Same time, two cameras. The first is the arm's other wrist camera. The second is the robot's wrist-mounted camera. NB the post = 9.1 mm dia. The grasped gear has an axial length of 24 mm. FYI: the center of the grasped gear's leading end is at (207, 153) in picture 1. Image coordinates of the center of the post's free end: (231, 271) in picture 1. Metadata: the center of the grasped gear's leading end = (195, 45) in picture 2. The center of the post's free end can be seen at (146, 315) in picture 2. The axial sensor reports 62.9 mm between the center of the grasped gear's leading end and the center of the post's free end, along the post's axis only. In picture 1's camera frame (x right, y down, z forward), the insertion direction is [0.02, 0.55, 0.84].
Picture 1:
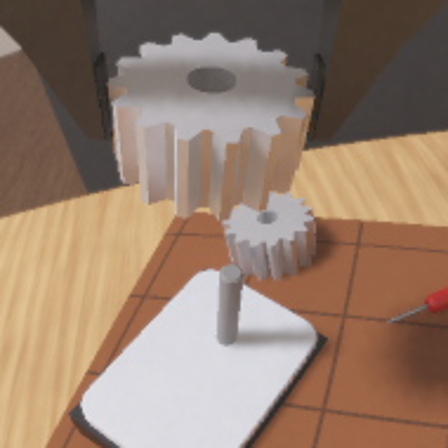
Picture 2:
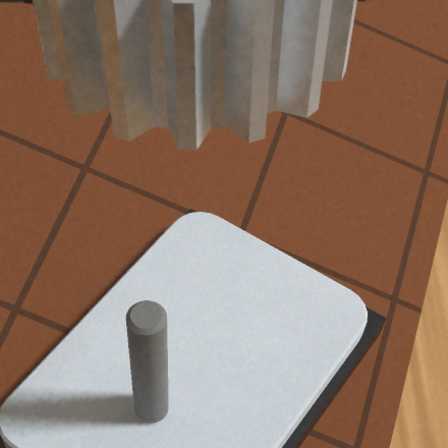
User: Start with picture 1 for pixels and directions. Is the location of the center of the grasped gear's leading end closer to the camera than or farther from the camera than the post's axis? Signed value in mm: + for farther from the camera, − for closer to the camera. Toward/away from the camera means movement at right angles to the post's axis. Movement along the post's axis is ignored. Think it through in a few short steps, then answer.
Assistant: Picture 1: leading end at (207, 153), post at (231, 271)
Picture 2: leading end at (195, 45), post at (146, 315)
Let g be the gap along the axis, d the offset away from picture 1's camera, and s the offset to the right in picture 1
s ≈ -8.9 mm
In picture 1 it looks 31.0 mm out along the axis: 0.64 g + 0.77 d + 0.03 s = 31.0
In picture 2 it looks 42.9 mm out along the axis: 0.55 g - 0.83 d + 0.11 s = 42.9
Solving: g = 62.6 mm, d = -11.4 mm
So: -11.4
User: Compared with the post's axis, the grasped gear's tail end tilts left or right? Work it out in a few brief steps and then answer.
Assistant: Leading end at (207, 153)
20 mm back along its center line: (211, 92)
If it were straight, that would be at (208, 89)
The difference has a component of 3.1 px right
At about 4.18 px/mm, that's 3.1 / 4.18 = 0.7 mm
Its tail end leans asin(0.7 / 20) = 2° that way, so its leading end points left
So: right
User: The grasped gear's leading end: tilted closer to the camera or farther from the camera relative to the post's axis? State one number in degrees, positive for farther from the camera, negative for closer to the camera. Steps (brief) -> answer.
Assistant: If it were straight, the grasped gear would be seen about 52° from end-on
It's seen about 49° from end-on
Its tail end leans 52 - 49 = 3° closer to the camera, so its leading end points farther from the camera
So: +3
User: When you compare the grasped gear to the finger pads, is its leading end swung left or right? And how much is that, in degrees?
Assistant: 2 deg left
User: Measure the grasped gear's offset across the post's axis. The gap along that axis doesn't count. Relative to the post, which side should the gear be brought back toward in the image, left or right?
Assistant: Right
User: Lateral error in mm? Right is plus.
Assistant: -8.9 mm
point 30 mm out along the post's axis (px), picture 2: (141, 227)
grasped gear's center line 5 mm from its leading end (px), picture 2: (195, 17)
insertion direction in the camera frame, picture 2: [0.02, 0.55, 0.84]
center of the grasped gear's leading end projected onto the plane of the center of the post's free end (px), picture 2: (190, 274)
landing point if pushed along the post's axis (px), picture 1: (205, 295)
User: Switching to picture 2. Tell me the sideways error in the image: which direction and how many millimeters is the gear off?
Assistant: Right, 9.8 mm
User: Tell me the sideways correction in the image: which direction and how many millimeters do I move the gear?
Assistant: Left, 9.8 mm
